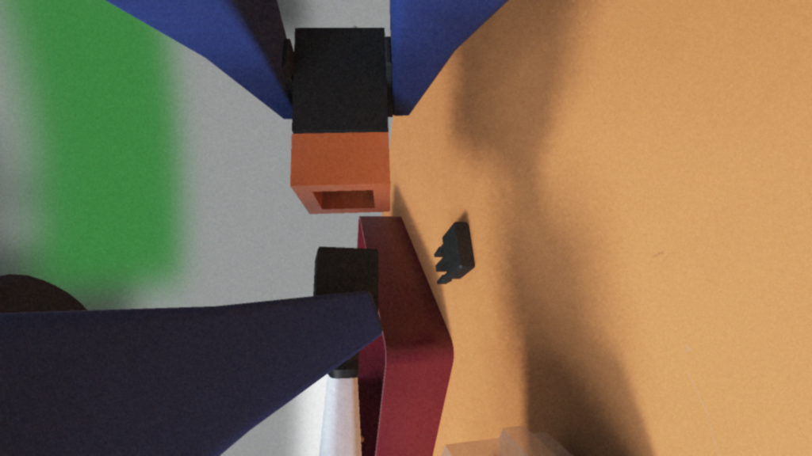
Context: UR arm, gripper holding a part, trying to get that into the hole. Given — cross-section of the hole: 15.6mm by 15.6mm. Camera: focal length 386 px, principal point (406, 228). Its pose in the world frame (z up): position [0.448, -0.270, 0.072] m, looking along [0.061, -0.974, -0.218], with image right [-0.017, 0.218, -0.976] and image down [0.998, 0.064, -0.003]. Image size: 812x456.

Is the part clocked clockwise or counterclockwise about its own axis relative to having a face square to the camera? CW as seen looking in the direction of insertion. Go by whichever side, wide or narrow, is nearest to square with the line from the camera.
Clockwise

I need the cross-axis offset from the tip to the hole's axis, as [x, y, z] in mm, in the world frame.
[0.6, -1.8, -0.4]

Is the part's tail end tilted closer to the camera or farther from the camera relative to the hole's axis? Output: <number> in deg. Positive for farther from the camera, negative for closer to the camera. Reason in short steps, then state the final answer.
If it were straight, the part would be seen about 79° from end-on
It's seen about 78° from end-on
Its tail end leans 79 - 78 = 1° closer to the camera, so its tip points farther from the camera
Final answer: -1

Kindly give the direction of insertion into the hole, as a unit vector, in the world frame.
[-0.95, -0.31, -0.01]

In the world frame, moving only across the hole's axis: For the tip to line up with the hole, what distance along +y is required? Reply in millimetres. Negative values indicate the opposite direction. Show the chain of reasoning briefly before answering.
Move right ≈ 0.2 mm, along [-0.01, 0.06, -1.00]
Move farther from the camera ≈ 1.9 mm, along [0.31, -0.95, -0.07]
y: 0.2 × 0.06 + 1.9 × -0.95 = -1.8 mm
Final answer: -1.8

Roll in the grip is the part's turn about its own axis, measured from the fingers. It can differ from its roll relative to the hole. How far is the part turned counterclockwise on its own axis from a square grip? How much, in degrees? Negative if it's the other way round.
0

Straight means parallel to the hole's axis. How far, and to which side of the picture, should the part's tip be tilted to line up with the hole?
2° to the left

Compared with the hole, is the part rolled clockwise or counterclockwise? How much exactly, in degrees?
13° clockwise

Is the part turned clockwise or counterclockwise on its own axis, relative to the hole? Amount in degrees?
13° clockwise

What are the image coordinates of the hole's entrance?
(345, 200)

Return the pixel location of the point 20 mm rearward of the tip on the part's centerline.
(343, 332)

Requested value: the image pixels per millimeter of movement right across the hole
3.7

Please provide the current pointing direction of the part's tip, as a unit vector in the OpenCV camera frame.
[-0.01, -0.96, 0.26]

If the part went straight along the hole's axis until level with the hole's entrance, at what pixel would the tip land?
(344, 198)
